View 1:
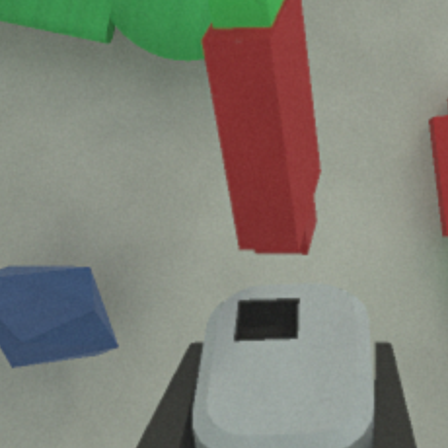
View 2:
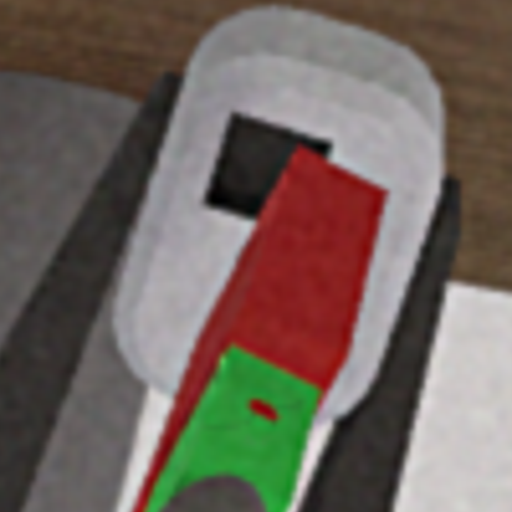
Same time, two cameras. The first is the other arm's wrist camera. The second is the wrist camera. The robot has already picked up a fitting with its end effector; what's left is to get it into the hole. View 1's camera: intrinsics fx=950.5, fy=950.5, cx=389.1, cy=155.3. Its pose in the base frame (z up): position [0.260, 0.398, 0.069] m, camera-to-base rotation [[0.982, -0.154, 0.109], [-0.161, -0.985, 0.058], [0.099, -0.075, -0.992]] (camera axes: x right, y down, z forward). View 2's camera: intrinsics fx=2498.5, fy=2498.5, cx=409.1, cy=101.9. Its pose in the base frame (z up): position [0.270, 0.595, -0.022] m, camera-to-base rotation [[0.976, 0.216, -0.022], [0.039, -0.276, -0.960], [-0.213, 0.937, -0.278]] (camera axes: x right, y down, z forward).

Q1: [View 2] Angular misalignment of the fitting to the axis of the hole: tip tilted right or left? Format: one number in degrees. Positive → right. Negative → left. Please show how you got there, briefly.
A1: Tip at x=299, y=238
30 mm back along its center line: x=248, y=403
If it were straight, that would be at x=274, y=402
The difference has a component of 26.2 px left
At about 14.28 px/mm, that's 26.2 / 14.28 = 1.8 mm
Its tail end leans asin(1.8 / 30) = 3° that way, so its tip points right
=> 3
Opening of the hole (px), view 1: x=267, y=318
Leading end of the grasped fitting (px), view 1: x=286, y=238
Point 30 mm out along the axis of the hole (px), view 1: x=252, y=143
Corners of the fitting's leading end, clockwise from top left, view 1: x=265, y=221, x=317, y=222, x=308, y=255, x=254, y=254
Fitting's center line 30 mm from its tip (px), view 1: x=258, y=45
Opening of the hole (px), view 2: x=267, y=174
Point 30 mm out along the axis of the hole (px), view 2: x=239, y=317
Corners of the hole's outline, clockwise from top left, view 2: x=233, y=115, x=329, y=144, x=300, y=232, x=205, y=203
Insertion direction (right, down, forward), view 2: [0.02, -0.33, 0.94]
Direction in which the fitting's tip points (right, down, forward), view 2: [0.08, -0.33, 0.94]
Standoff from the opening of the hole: 13.9 mm
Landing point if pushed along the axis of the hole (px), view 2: x=309, y=177
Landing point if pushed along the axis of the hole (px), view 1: x=291, y=314
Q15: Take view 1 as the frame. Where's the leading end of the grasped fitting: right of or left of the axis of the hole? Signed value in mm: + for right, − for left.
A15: 3.6
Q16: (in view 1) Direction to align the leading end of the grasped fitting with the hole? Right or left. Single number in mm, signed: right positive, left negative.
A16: -3.6
